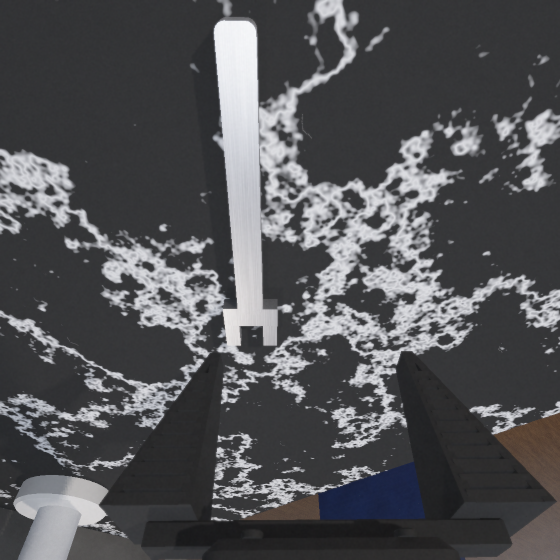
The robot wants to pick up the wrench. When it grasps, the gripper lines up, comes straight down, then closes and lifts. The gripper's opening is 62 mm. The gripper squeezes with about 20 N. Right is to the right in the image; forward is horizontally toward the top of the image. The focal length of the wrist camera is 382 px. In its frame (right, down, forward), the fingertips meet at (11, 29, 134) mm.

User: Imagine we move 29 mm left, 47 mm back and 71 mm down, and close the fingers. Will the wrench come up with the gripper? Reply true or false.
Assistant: true

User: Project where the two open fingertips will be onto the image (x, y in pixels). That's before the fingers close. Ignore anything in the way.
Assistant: (192, 309) and (301, 308)

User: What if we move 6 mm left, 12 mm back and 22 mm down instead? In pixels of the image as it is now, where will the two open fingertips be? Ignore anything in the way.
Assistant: (215, 336) and (364, 335)
